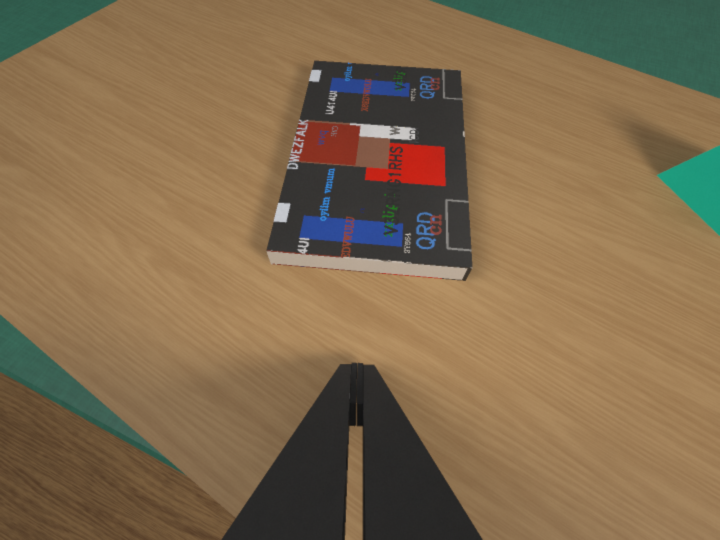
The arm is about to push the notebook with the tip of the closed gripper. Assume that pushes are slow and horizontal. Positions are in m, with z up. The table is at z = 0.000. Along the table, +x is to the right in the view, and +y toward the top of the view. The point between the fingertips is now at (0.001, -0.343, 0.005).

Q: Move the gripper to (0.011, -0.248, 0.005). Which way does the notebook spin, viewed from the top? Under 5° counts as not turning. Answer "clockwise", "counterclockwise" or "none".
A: none
